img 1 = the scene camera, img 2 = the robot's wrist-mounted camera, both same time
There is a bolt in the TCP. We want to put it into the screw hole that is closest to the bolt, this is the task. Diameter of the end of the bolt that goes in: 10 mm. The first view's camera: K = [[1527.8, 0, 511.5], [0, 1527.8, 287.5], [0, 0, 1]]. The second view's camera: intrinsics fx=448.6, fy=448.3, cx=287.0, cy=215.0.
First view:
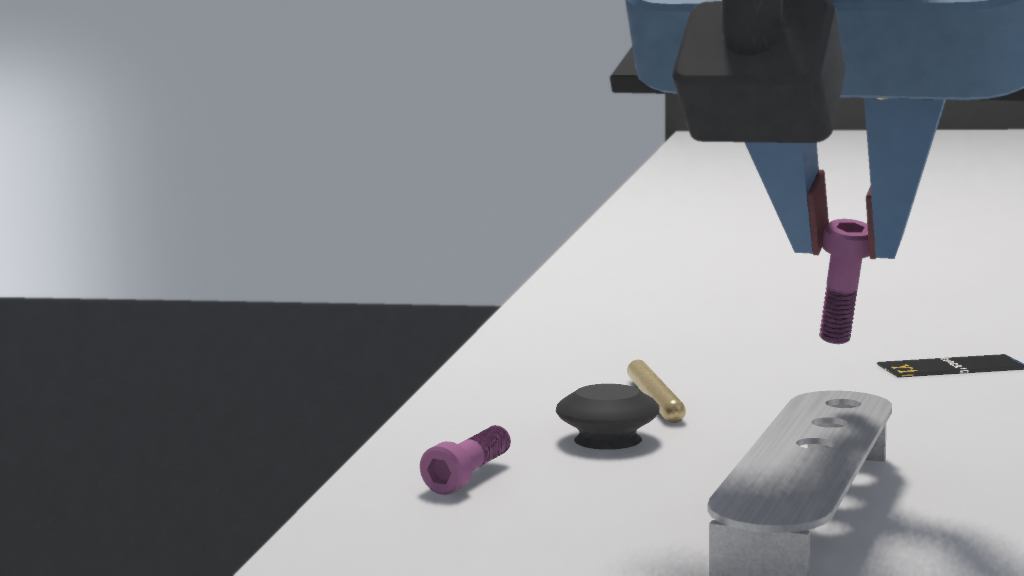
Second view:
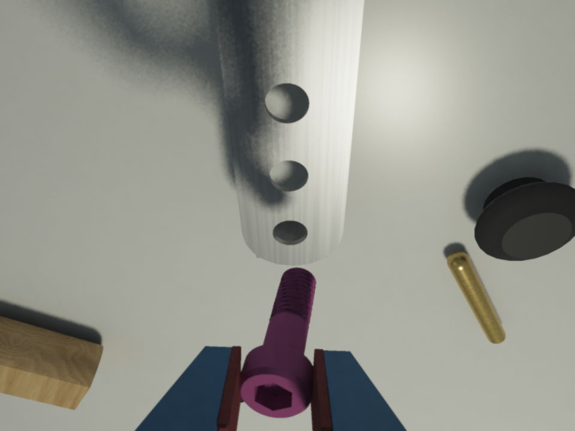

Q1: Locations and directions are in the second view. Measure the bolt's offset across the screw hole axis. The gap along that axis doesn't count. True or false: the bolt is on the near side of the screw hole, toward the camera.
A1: True
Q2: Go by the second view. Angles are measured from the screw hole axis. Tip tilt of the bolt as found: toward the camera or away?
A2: As found, the tip is tilted 12° away from the camera.
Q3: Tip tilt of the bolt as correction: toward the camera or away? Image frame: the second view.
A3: As correction, the tip should be tilted 12° toward the camera.
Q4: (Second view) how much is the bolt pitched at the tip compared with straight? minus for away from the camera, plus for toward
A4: -12°
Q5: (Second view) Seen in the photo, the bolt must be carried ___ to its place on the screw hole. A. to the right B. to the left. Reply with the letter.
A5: B
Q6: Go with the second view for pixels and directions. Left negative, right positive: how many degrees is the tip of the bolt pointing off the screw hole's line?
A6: 9°
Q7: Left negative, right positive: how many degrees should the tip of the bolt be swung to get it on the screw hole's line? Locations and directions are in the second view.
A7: -9°
